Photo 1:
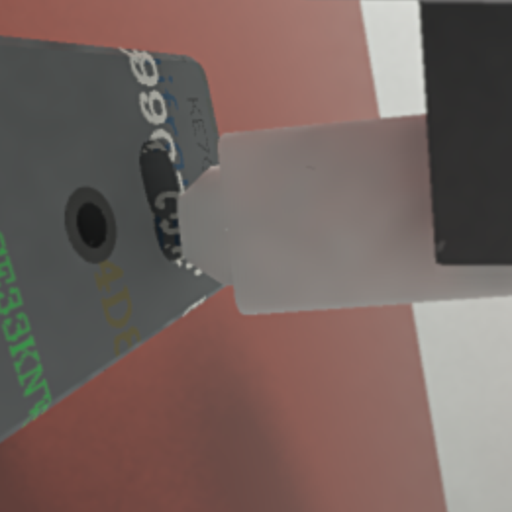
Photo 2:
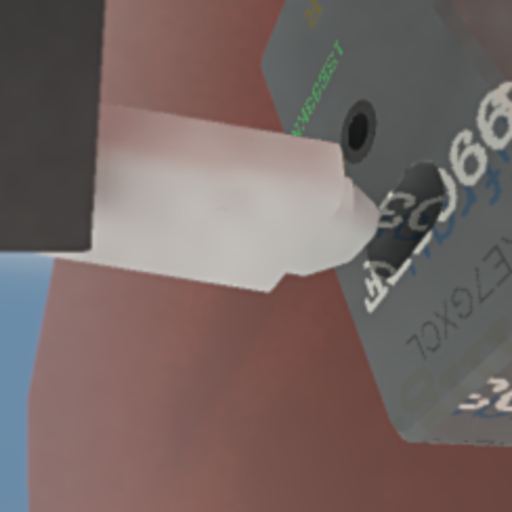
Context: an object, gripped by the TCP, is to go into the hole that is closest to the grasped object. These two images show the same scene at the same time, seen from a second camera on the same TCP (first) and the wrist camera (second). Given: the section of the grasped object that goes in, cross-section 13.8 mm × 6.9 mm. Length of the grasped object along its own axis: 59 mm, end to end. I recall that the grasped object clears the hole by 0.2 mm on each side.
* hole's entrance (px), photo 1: [166, 200]
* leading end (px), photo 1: [190, 228]
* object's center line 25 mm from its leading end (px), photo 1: [403, 210]
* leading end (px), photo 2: [358, 233]
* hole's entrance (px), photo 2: [400, 222]
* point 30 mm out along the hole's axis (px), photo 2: [112, 198]
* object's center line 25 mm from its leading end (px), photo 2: [127, 194]
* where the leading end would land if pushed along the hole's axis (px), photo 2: [381, 235]
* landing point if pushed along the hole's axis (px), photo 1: [168, 231]
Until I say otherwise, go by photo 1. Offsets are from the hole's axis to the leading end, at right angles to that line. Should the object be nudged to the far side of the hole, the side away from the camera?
Yes
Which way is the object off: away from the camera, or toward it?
toward
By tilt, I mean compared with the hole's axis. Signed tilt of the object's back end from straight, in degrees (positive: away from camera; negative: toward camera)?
-6.8°
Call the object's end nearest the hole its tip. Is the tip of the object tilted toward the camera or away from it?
away
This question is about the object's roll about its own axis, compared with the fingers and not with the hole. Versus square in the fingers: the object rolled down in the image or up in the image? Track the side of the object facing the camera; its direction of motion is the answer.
up
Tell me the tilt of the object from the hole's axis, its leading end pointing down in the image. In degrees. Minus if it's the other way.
-0.9
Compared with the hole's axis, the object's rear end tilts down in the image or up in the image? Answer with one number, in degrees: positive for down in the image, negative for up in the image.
+0.9
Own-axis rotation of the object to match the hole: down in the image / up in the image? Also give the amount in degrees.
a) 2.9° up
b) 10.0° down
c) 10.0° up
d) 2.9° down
b
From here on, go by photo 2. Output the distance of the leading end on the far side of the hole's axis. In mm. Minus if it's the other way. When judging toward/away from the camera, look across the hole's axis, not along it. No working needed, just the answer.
+3.2
